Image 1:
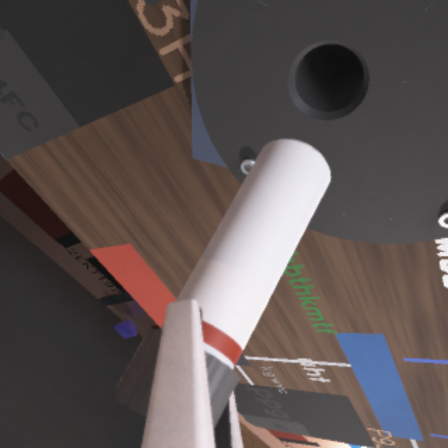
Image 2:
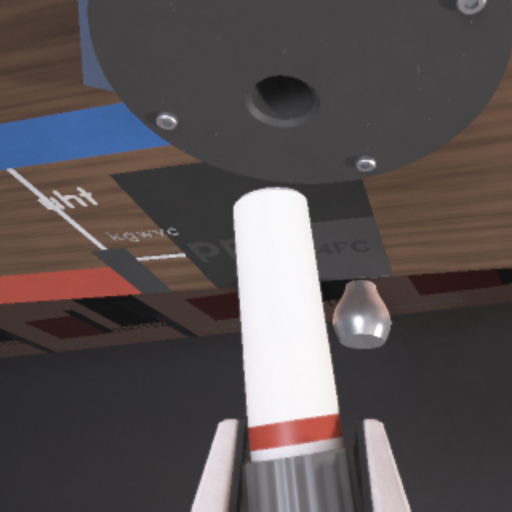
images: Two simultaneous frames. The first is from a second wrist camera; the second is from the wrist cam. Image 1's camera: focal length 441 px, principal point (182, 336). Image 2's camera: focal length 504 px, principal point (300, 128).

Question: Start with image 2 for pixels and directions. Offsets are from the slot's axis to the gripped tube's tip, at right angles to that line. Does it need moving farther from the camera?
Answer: Yes.
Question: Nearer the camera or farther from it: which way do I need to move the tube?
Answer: Farther from it.
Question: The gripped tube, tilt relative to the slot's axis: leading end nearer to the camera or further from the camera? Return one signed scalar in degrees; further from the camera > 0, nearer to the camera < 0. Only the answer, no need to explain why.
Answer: -9
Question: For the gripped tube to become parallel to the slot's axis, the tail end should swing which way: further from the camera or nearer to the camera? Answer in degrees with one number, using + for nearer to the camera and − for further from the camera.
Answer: 9
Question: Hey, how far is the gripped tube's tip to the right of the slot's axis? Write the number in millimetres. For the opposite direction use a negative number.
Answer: -1
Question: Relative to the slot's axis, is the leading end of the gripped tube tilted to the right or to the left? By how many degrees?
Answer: Left, 12 deg
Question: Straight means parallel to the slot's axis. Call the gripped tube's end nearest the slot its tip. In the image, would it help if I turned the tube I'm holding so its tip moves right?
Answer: Yes
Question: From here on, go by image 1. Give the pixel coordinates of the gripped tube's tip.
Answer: (296, 164)
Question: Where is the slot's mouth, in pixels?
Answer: (326, 83)
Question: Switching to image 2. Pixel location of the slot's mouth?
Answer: (282, 102)
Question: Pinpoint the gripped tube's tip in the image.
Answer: (269, 201)
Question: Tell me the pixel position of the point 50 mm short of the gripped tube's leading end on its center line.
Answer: (300, 474)
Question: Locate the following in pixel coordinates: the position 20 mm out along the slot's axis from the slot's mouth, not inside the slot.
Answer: (276, 163)
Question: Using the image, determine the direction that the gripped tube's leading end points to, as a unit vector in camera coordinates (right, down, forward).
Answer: [-0.13, -0.85, 0.51]
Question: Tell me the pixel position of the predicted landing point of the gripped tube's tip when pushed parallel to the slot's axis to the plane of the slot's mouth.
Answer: (280, 99)
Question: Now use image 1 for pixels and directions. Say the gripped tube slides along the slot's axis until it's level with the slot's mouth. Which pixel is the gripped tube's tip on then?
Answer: (332, 81)
